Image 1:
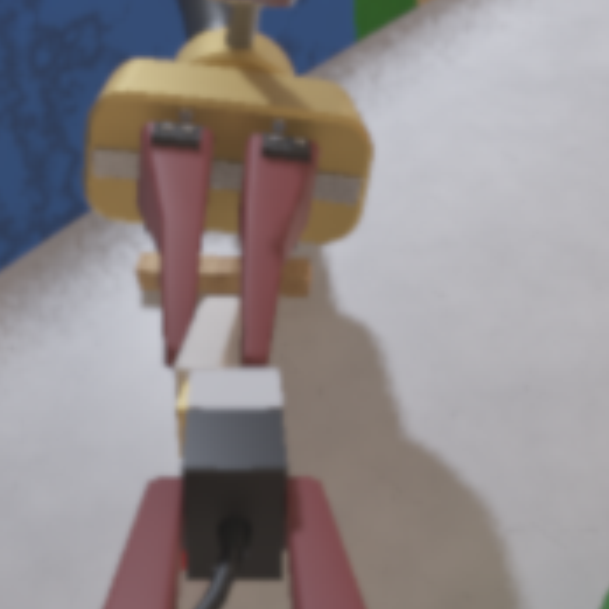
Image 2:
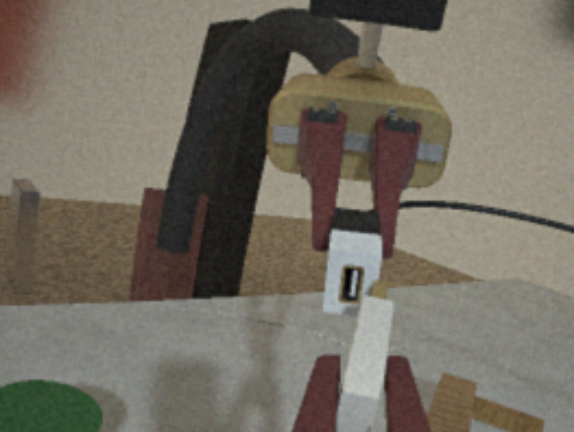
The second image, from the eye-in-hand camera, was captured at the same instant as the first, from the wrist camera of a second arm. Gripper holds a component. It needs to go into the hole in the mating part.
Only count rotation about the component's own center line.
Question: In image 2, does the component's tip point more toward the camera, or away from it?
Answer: Away
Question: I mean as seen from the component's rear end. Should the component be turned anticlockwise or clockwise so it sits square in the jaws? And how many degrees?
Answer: Anticlockwise, 9°
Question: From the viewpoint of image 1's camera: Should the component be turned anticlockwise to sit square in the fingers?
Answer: No
